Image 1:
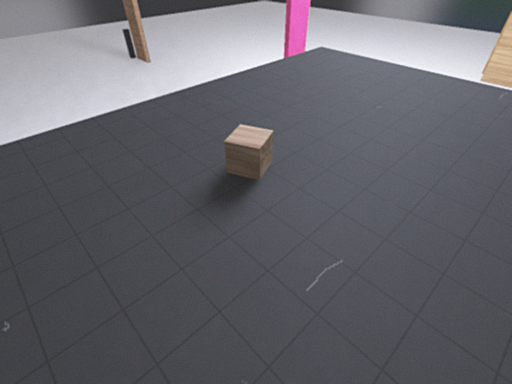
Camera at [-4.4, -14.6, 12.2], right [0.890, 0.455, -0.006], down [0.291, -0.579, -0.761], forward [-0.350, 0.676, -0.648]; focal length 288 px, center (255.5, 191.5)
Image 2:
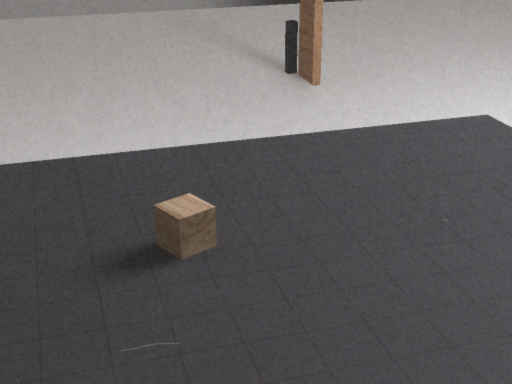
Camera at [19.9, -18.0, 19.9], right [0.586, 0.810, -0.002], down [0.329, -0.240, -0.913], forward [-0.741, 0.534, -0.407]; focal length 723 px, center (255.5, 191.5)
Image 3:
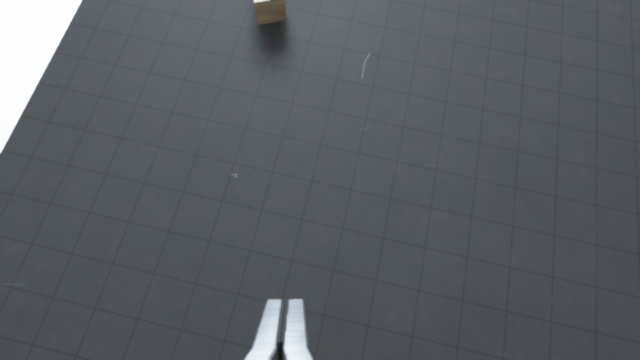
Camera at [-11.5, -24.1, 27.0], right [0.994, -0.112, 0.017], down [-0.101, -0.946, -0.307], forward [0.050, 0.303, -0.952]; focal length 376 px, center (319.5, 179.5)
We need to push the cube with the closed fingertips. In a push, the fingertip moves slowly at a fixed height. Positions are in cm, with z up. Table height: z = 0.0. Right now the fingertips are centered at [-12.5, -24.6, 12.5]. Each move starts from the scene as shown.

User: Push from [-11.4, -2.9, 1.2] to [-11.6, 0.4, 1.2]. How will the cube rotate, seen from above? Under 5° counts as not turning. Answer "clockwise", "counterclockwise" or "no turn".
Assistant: counterclockwise

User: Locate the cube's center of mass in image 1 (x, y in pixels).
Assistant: [249, 151]

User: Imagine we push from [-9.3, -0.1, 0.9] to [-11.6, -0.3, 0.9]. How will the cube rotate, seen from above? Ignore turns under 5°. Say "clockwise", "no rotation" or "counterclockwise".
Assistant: clockwise

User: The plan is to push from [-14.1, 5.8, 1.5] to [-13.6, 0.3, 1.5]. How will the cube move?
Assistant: It slides, and turns counterclockwise by about 70° (seen from above).
